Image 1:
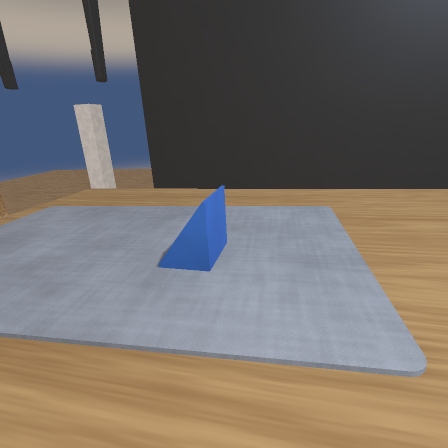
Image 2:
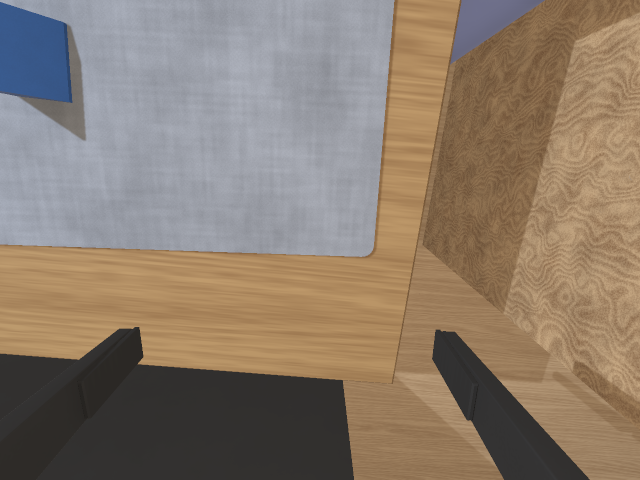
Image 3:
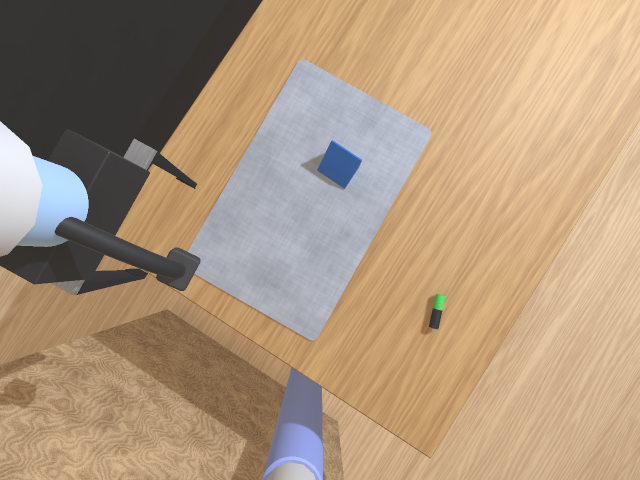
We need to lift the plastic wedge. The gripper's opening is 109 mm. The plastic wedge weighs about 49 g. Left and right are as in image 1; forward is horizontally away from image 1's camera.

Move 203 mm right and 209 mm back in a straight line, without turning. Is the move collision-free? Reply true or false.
true
